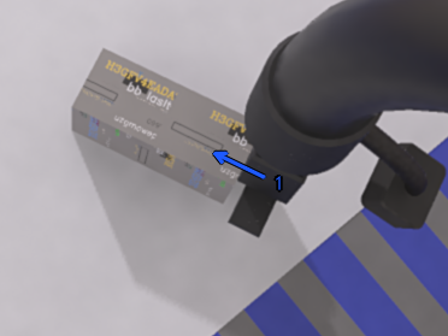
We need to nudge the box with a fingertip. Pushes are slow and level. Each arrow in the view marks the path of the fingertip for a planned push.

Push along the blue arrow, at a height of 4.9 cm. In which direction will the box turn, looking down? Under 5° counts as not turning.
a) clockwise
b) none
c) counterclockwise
b
